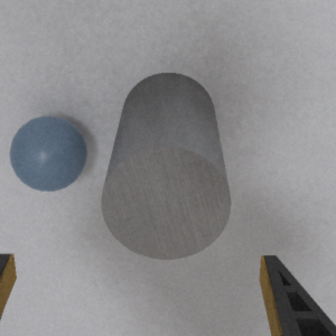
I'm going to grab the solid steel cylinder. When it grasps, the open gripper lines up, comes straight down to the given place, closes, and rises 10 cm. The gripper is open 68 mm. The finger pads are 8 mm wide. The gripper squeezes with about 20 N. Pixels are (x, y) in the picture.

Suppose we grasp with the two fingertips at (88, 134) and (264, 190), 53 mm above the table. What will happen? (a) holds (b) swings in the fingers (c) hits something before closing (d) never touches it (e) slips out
a
